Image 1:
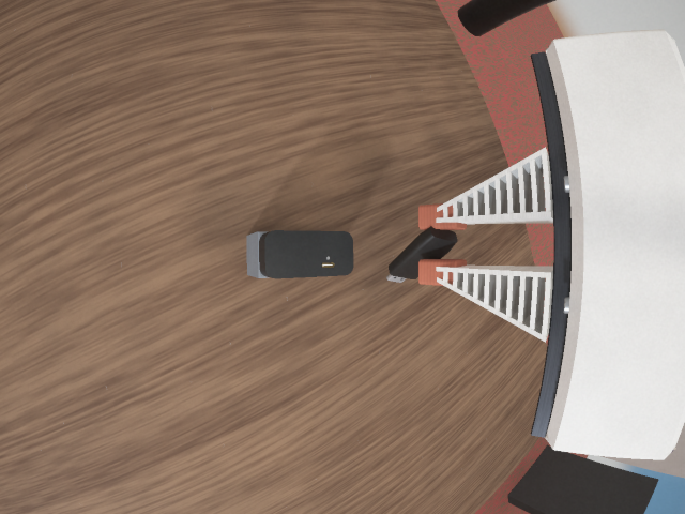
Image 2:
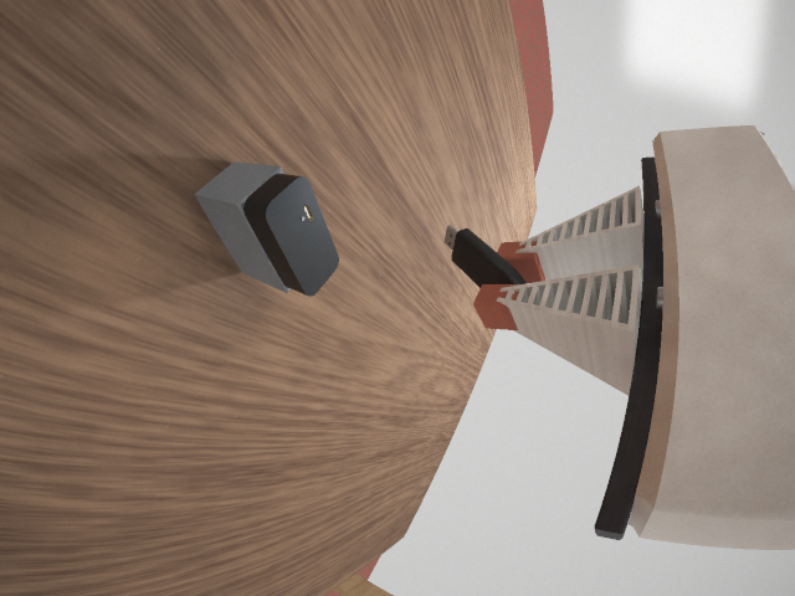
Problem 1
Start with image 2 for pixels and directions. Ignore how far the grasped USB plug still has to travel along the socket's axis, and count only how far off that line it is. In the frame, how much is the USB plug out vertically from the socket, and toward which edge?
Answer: 4.6 mm, toward the top edge

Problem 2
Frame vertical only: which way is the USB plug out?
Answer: Toward the top

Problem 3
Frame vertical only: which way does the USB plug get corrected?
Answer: Toward the bottom

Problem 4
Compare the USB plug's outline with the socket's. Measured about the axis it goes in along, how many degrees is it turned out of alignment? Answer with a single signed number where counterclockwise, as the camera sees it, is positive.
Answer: -14 degrees

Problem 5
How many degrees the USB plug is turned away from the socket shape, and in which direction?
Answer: 14° clockwise

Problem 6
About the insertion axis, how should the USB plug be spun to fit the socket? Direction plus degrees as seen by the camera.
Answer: CCW 14°

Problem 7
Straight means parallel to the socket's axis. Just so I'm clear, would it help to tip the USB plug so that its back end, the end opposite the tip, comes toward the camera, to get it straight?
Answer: No

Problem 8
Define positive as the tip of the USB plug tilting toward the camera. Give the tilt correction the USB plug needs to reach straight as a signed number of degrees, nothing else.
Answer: 19

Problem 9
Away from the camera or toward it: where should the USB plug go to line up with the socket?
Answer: Toward it

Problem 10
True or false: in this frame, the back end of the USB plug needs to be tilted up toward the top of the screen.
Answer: True

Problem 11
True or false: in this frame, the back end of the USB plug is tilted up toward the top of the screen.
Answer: False

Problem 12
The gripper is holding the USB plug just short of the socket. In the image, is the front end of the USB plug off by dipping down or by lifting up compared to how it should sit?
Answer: up

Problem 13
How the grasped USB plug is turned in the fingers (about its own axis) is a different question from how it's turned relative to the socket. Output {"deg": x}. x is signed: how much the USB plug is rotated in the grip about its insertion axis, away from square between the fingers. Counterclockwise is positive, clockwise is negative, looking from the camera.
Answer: {"deg": -13}
